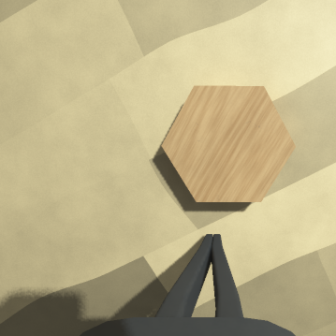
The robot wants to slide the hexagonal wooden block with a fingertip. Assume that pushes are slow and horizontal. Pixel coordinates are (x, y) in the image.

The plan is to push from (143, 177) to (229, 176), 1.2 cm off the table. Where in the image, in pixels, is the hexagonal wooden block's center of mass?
(229, 145)

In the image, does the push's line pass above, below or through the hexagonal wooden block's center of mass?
Below it

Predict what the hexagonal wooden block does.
It slides, and turns counterclockwise by about 25° (seen from above).
